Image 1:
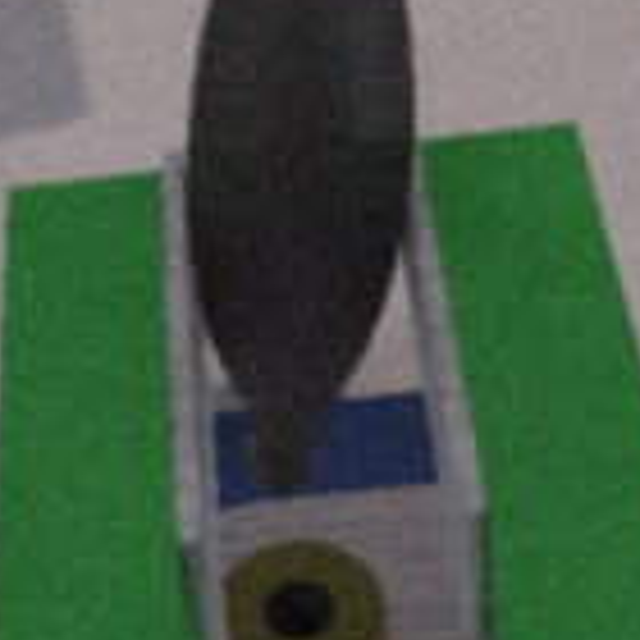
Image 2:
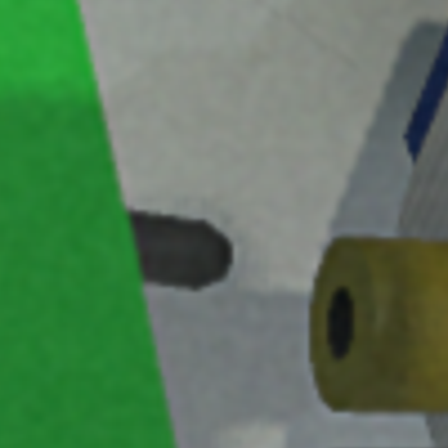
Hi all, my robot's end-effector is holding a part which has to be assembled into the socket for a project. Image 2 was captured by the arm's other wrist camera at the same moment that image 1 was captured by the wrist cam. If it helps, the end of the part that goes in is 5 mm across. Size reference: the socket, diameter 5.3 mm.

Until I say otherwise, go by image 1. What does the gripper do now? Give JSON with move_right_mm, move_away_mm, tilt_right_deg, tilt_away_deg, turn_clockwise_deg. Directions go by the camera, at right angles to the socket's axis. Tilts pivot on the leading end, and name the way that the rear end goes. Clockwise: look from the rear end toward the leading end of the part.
{"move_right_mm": 0.0, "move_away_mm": -6.0, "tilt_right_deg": -7, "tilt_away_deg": 0, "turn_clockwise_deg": 0}
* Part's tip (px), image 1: (280, 479)
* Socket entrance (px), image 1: (298, 610)
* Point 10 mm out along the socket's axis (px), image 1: (286, 524)
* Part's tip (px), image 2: (223, 259)
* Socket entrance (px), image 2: (340, 323)
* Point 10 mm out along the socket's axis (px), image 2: (205, 318)
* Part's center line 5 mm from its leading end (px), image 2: (158, 249)
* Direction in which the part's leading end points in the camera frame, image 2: [0.97, 0.15, 0.18]
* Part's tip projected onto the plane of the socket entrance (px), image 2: (320, 263)
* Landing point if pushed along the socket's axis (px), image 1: (289, 543)

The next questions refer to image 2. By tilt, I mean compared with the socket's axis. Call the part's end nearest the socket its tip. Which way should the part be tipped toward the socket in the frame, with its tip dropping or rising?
rising

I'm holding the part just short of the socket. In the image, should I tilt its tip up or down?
Up

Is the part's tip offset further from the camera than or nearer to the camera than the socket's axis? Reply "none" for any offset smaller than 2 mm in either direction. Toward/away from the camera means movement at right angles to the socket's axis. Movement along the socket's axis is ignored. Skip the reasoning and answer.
Further
